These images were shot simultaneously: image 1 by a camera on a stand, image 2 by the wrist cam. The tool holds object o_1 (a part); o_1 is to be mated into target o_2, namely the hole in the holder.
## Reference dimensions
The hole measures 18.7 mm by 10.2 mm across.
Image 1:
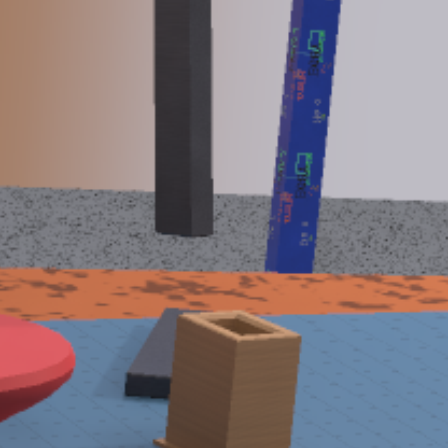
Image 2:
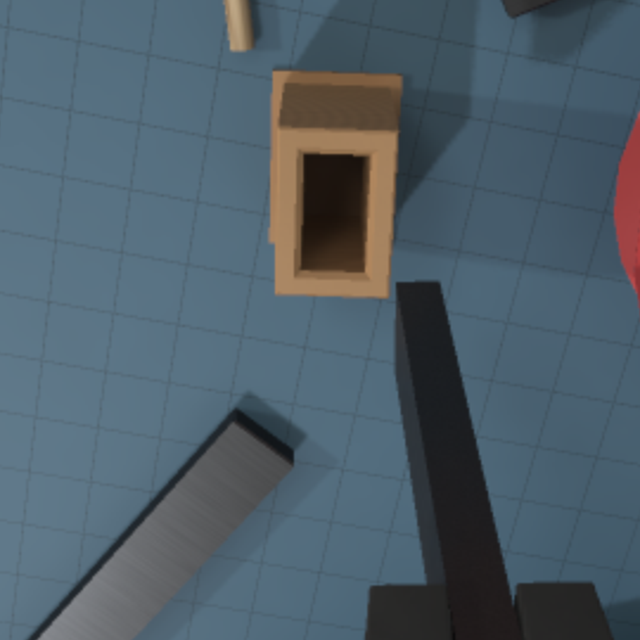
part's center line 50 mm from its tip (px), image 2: [457, 546]
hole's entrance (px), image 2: [335, 215]
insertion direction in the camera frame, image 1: [-0.13, 0.99, 0.11]
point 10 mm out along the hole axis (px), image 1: [243, 283]

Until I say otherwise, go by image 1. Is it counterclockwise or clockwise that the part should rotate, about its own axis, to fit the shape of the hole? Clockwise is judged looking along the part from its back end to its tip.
clockwise
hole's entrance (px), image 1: [239, 324]

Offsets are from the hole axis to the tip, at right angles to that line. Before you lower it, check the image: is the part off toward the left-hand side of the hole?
Yes

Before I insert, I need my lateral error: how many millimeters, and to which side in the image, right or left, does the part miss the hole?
15.0 mm, left
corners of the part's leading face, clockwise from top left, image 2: [398, 283], [435, 282], [433, 366], [397, 367]
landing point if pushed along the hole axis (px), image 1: [175, 318]

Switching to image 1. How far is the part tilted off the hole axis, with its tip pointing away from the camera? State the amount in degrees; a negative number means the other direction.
-5

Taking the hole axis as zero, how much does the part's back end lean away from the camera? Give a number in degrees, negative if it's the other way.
5
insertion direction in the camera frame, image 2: [-0.01, -0.42, 0.91]
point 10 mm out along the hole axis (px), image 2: [335, 236]
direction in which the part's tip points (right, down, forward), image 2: [-0.04, -0.53, 0.84]

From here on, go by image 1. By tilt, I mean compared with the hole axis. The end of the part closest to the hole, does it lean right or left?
It leans right.

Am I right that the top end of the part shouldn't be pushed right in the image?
No
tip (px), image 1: [184, 234]
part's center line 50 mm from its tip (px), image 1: [182, 27]
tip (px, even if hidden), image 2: [416, 325]
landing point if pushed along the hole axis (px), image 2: [408, 276]
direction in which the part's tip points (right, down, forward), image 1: [-0.01, 1.00, 0.05]
